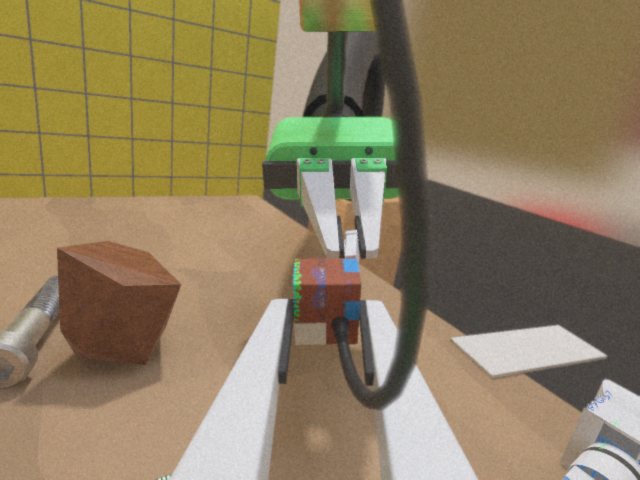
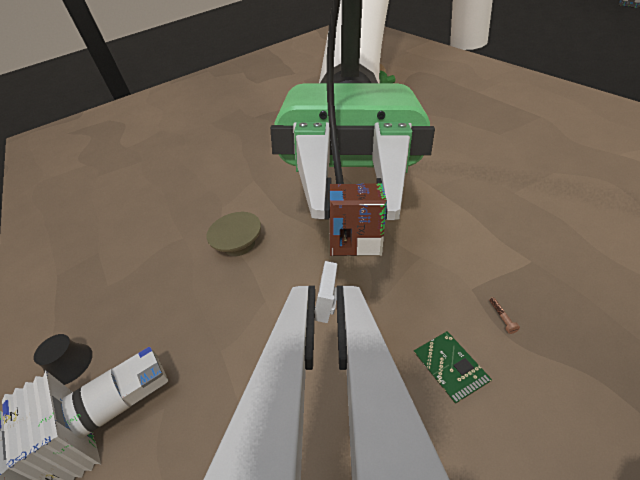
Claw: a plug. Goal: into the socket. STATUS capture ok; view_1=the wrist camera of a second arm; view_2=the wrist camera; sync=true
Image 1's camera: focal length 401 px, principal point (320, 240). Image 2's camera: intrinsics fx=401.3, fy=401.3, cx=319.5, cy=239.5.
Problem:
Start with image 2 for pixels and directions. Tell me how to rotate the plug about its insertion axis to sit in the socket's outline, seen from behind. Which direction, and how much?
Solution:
Counterclockwise, 10 degrees
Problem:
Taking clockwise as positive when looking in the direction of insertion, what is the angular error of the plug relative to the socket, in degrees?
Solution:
10°
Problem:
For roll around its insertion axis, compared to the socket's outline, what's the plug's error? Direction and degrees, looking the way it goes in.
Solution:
Clockwise 10°
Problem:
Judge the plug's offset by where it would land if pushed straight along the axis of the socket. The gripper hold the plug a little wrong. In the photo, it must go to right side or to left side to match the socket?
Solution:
Right side
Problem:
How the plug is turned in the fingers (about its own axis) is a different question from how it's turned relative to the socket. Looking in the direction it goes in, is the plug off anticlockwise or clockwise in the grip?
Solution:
clockwise
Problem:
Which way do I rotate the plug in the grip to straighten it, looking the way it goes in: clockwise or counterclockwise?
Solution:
counterclockwise
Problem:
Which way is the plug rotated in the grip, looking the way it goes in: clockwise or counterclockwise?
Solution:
clockwise
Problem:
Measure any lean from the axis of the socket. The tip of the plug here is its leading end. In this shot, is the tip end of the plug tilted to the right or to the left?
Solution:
It's tilted to the right.
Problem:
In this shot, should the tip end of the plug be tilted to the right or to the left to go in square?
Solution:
It should be tilted to the left.
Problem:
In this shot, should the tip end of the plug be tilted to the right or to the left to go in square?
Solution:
It should be tilted to the left.
